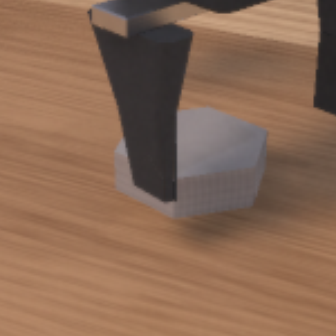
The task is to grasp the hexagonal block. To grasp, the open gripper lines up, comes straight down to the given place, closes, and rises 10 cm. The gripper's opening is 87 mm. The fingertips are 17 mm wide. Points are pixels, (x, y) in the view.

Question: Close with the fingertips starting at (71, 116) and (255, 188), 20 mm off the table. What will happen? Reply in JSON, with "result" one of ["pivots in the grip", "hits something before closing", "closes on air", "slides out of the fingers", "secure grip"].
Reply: {"result": "closes on air"}
